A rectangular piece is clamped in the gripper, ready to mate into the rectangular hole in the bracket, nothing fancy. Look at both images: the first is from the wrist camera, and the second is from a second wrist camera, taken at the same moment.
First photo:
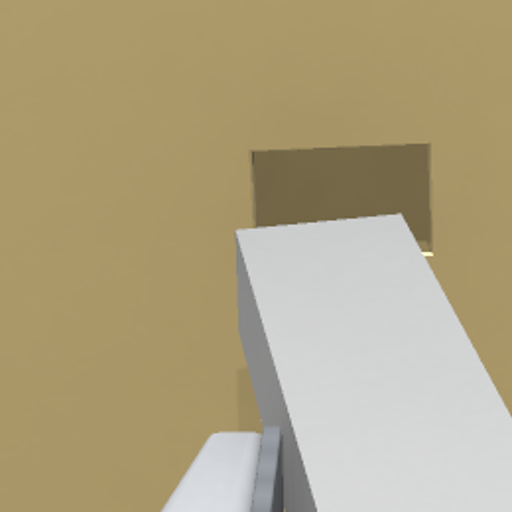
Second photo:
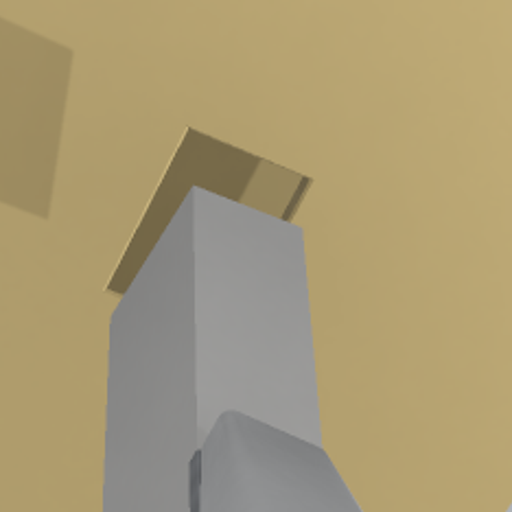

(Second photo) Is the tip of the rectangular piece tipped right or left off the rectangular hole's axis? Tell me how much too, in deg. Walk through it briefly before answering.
Tip at (204,273)
10 mm back along its center line: (207,398)
If it were straight, that would be at (207,369)
The difference has a component of 1.3 px left
At about 18.67 px/mm, that's 1.3 / 18.67 = 0.1 mm
Its tail end leans asin(0.1 / 10) = 1° that way, so its tip points right
So: 1° right
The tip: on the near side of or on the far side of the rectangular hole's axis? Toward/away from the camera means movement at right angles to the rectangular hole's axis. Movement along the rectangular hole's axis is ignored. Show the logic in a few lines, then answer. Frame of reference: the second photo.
The second photo: tip at (204,273), rectangular hole at (207,235)
The first photo: tip at (320,272), rectangular hole at (342,203)
Let g be the gap along the axis, d the offset away from the second photo's camera, and s the offset to the right in the second photo
s ≈ -0.2 mm
In the second photo it looks 2.1 mm out along the axis: 0.49 g + 0.87 d = 2.1
In the first photo it looks 4.4 mm out along the axis: 0.45 g - 0.43 d - 0.78 s = 4.4
Solving: g = 7.6 mm, d = -1.9 mm
So: near side
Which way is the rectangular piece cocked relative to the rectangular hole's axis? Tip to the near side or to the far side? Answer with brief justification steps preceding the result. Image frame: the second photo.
If it were straight, the rectangular piece would be seen about 30° from end-on
It's seen about 41° from end-on
Its tail end leans 41 - 30 = 11° to the far side, so its tip points to the near side
So: near side
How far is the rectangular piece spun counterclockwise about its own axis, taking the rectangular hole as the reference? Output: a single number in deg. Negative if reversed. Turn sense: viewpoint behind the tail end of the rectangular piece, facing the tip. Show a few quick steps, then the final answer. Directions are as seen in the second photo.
Across its tip, its midline runs from (150,252) to (258,293)
Matched to the rectangular hole, that would run from (150,253) to (258,292)
So it's rolled about 1° clockwise
So: -1
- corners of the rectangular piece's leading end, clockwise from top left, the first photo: (235,230), (401,213), (402,313), (238,331)
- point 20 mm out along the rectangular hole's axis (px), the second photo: (213,424)
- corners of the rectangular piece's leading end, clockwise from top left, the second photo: (193,185), (302,227), (215,356), (110,317)
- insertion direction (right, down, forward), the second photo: [0.00, -0.32, 0.95]
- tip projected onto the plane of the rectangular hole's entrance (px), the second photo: (202,210)
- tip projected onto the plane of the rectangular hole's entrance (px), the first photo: (321,217)
